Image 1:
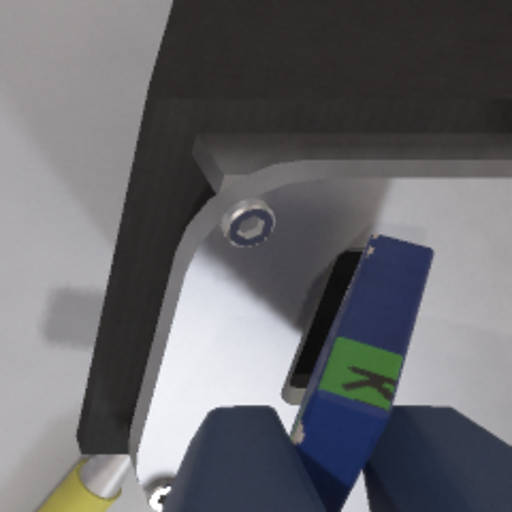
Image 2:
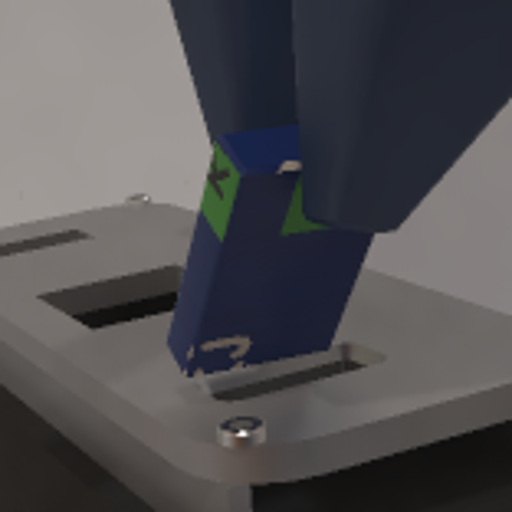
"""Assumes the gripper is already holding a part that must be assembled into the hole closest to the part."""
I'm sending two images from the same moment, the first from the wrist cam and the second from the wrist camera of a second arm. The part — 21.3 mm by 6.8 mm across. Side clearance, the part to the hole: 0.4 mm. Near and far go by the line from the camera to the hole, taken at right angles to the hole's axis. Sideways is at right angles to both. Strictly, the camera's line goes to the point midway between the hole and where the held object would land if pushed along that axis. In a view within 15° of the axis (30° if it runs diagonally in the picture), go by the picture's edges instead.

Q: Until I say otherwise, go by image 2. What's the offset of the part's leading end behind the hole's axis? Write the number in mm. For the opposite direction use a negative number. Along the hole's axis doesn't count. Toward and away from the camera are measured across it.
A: -4
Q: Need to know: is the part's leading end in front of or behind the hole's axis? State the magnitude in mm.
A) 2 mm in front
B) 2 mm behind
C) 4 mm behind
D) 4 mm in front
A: D
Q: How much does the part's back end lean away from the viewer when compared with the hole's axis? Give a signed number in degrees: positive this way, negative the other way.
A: -27
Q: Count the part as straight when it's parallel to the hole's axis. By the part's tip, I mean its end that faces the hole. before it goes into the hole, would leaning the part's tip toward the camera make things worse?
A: no
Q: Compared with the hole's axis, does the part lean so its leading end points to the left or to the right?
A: Left
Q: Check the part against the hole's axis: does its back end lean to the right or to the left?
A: Right
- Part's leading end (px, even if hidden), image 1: (371, 311)
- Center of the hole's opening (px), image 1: (346, 331)
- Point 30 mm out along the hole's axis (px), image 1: (462, 500)
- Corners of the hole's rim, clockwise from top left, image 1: (344, 259), (406, 259), (347, 395), (291, 395)
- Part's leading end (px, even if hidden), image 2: (248, 348)
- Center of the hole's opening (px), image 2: (291, 371)
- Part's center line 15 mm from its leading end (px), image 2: (277, 257)
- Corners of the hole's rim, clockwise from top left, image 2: (205, 382), (347, 346), (377, 359), (231, 397)
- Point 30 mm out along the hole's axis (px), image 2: (276, 133)
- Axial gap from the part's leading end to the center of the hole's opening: 5 mm
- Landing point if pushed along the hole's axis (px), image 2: (251, 384)
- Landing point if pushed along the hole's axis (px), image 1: (354, 288)
